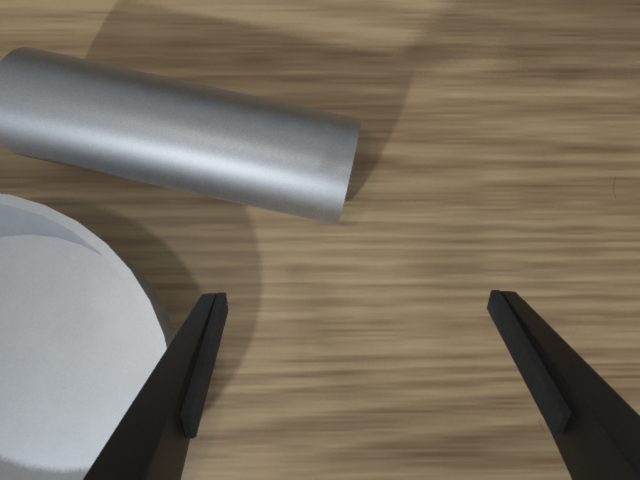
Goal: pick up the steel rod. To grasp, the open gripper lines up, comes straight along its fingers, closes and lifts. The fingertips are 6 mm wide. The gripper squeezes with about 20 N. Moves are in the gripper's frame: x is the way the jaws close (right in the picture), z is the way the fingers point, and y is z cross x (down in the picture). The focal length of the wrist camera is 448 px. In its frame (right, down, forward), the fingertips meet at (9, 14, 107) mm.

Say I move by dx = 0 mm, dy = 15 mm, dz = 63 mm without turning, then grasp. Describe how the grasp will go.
The fingers miss it, and close on air.
